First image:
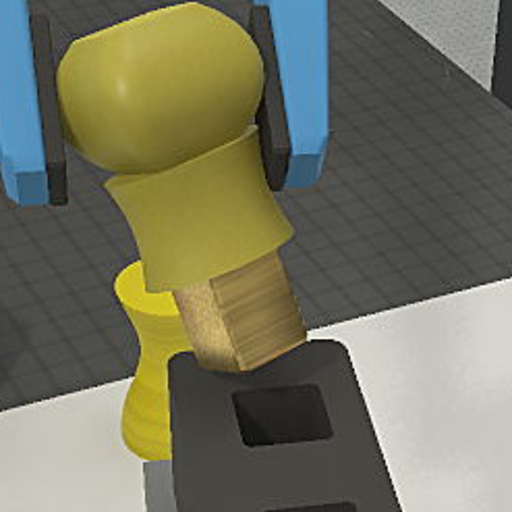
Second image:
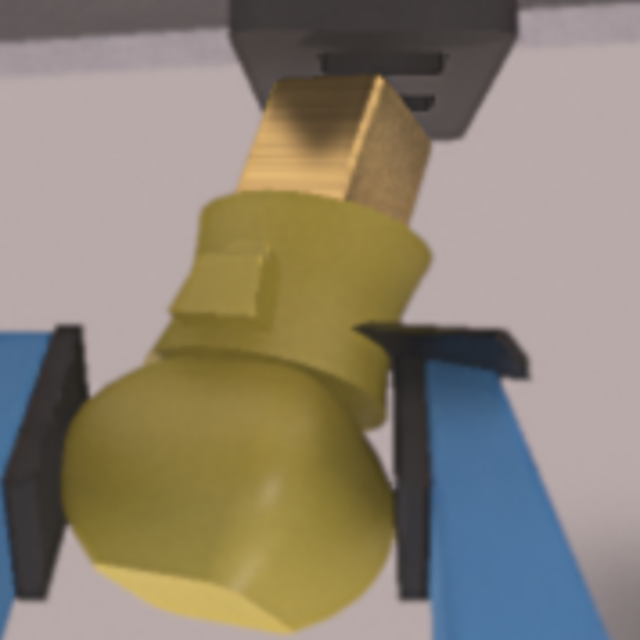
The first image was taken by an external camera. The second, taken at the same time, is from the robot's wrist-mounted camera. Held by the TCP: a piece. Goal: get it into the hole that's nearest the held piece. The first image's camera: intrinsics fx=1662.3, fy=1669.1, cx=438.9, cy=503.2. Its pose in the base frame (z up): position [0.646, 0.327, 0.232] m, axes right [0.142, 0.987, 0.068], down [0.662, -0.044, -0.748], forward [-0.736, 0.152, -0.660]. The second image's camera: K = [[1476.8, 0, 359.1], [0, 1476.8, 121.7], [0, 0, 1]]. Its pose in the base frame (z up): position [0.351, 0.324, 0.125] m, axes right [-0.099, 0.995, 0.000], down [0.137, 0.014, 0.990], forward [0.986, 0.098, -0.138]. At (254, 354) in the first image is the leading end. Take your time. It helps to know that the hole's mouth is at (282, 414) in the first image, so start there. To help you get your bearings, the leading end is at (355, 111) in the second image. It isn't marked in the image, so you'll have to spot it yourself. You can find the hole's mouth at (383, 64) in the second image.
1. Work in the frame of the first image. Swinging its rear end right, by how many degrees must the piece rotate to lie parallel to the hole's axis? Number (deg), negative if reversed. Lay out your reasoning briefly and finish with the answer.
Leading end at (254, 354)
30 mm back along its center line: (170, 124)
If it were straight, that would be at (253, 141)
The difference has a component of 85.6 px left
At about 8.63 px/mm, that's 85.6 / 8.63 = 9.9 mm
Its rear end leans asin(9.9 / 30) = 19° that way, so its leading end points right
Final answer: 19
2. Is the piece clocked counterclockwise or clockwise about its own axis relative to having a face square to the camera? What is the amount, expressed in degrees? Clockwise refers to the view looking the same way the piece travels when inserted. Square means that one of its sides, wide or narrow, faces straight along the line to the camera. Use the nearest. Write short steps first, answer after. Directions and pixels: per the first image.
Across its leading end, its midline runs from (222, 371) to (286, 337)
Square to the camera, that would run from (216, 368) to (293, 340)
So it's rolled about 30° counterclockwise
Final answer: 30° counterclockwise
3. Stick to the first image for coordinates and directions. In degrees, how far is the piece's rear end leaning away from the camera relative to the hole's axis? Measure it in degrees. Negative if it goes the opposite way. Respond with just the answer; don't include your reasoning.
20
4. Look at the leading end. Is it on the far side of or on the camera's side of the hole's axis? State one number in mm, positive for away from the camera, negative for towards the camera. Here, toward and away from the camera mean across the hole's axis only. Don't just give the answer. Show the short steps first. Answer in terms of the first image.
The first image: leading end at (254, 354), hole at (282, 414)
The second image: leading end at (355, 111), hole at (383, 64)
Let g be the gap along the axis, d the offset away from the first image's camera, and s the offset to the right in the first image
s ≈ -3.4 mm
In the first image it looks 7.6 mm out along the axis: 0.78 g + 0.62 d + 0.01 s = 7.6
In the second image it looks 4.0 mm out along the axis: 0.98 g - 0.17 d + 0.03 s = 4.0
Solving: g = 5.2 mm, d = 5.8 mm
Final answer: 5.8
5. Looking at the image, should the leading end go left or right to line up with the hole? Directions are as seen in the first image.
right
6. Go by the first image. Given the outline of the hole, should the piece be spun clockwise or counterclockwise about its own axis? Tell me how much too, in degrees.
30° clockwise
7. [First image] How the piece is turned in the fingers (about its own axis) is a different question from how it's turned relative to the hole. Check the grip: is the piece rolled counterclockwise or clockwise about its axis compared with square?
counterclockwise
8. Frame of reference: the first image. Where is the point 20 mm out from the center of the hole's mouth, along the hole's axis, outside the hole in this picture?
(283, 281)
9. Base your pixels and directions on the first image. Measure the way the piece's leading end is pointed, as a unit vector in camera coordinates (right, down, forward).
[0.29, 0.88, 0.38]
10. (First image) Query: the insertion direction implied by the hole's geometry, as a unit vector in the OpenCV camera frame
[-0.07, 0.75, 0.66]
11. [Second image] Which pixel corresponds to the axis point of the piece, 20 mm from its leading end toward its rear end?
(286, 320)
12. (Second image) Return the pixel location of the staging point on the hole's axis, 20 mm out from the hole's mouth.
(383, 288)
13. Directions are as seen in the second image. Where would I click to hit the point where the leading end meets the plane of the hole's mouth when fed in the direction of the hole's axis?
(355, 51)
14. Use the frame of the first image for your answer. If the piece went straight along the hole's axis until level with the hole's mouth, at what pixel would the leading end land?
(255, 386)
